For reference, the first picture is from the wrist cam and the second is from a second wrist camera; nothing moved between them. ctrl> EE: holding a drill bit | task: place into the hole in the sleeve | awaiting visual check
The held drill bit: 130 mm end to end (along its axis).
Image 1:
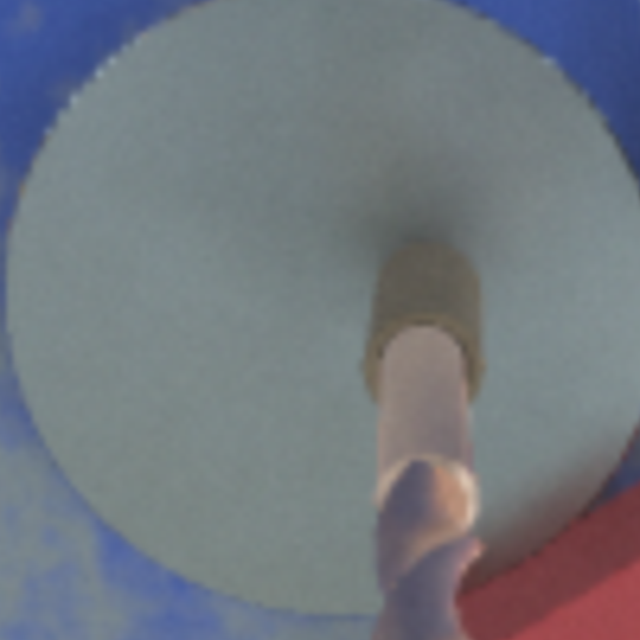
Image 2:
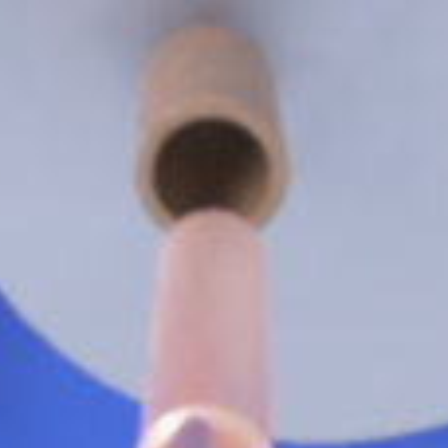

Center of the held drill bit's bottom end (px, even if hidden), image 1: (422, 362)
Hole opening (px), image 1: (423, 369)
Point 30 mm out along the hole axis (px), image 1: (420, 434)
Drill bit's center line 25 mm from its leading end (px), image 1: (424, 415)
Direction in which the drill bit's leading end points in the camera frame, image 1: [-0.02, -0.20, 0.98]
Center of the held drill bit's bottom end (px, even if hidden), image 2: (212, 256)
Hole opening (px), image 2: (211, 174)
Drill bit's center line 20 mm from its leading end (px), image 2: (210, 318)
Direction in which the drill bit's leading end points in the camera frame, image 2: [0.03, -0.37, 0.93]
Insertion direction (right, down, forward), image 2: [0.00, -0.35, 0.93]
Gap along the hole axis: 14.4 mm
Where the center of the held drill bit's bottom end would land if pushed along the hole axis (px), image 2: (211, 219)
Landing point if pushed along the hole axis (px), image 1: (424, 333)
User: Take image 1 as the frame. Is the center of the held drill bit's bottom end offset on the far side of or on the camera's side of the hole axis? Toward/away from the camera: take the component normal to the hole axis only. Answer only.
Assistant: Camera's side
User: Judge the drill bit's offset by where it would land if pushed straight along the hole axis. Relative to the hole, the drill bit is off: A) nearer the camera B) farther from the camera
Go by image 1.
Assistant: A
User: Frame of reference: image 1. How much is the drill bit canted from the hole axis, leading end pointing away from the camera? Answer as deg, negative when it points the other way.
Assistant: 1.1
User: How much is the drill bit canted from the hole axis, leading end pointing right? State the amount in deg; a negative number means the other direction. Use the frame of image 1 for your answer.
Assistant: -1.4
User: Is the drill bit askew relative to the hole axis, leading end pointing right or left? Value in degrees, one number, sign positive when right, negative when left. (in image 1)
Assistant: -1.4
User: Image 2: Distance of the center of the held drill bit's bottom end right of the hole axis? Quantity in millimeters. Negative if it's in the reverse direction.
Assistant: -0.3
